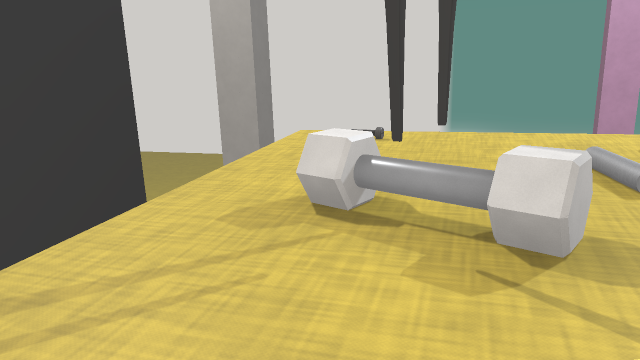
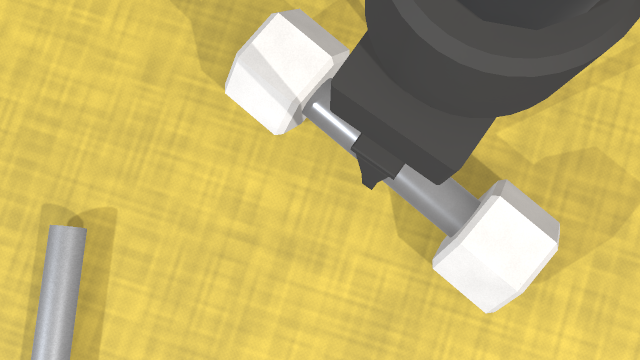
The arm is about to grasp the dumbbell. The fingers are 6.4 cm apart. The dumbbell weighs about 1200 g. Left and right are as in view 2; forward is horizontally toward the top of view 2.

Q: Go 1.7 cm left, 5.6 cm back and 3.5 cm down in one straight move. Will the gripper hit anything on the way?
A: Yes
